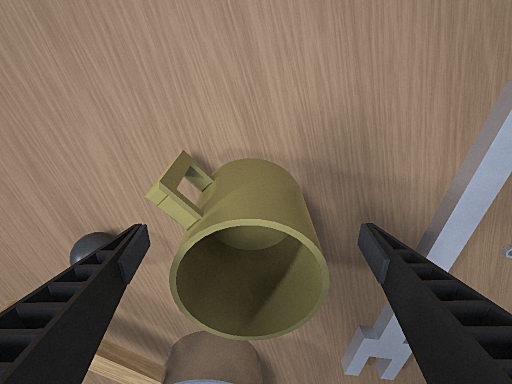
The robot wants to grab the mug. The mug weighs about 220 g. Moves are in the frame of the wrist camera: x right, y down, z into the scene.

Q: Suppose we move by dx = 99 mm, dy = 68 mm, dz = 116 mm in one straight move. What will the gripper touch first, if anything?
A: The mug

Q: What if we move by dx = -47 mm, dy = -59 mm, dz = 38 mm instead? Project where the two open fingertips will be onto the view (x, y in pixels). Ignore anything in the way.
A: [91, 121] and [252, 121]

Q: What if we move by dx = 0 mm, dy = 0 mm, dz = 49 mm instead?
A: [179, 222] and [329, 222]

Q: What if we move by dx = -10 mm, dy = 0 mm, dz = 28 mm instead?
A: [151, 226] and [322, 226]

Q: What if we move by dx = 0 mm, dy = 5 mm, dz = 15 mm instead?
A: [160, 239] and [347, 238]
